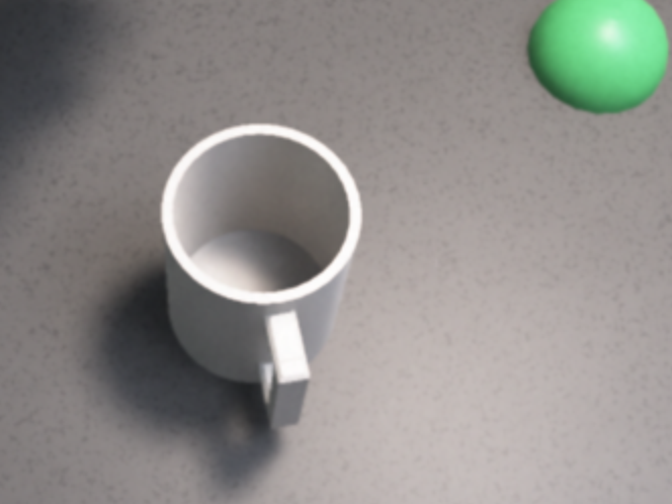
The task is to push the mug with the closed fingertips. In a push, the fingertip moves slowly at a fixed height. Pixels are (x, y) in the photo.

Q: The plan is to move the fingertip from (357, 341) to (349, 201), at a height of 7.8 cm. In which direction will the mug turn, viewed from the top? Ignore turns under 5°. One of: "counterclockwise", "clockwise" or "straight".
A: counterclockwise
